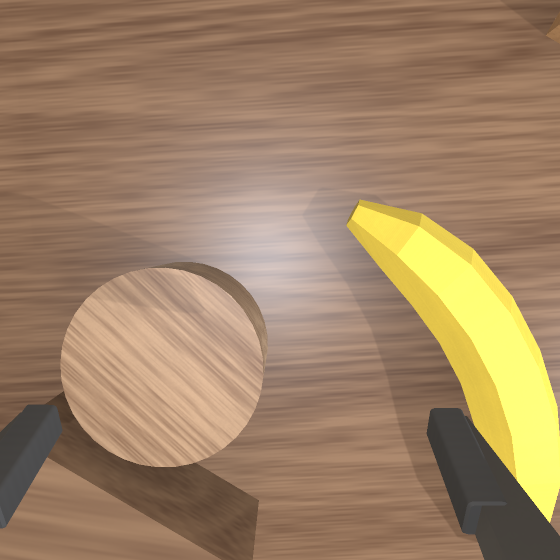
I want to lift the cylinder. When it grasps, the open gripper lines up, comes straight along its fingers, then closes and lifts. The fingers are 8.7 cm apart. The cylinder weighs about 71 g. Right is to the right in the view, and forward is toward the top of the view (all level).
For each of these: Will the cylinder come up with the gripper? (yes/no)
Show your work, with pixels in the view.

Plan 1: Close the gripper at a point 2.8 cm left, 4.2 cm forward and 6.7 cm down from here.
Open fingertips: (64, 239) and (301, 239)
Their height above the table: 0.8 cm
Way in: clear.
The fingers overlap it by 3.2 cm from their tips.
They meet a corner or a slope.
That's too steep for friction to hold.
Answer: no
